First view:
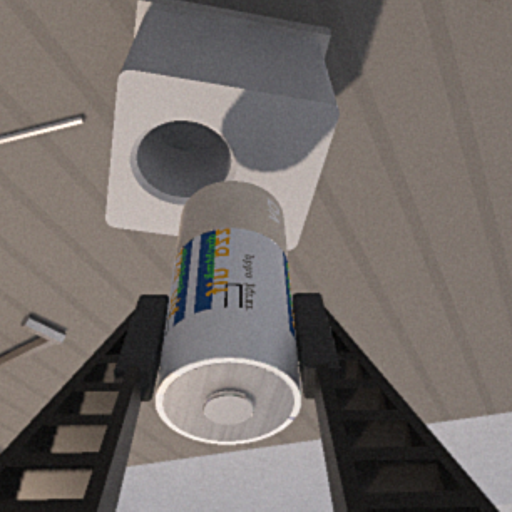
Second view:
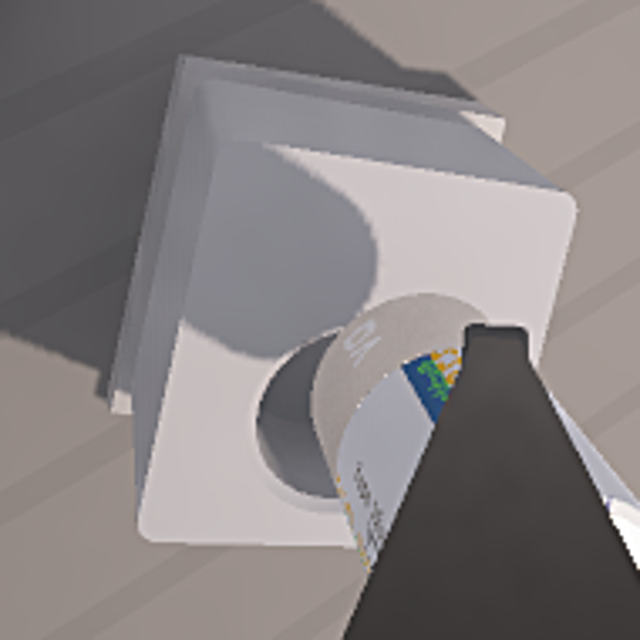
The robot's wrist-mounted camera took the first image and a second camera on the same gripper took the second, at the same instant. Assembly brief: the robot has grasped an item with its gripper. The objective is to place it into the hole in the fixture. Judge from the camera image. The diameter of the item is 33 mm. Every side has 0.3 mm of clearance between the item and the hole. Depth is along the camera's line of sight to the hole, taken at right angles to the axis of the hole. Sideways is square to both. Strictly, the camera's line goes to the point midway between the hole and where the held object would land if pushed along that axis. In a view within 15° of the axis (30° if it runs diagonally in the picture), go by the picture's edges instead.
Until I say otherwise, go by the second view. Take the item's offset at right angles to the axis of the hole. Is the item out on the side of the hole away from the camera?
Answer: No
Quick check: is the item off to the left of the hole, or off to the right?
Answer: It's off to the right.
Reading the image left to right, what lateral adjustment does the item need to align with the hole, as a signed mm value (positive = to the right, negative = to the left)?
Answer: -11.7 mm
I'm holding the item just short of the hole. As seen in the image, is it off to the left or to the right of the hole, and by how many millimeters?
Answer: To the right, 11.7 mm
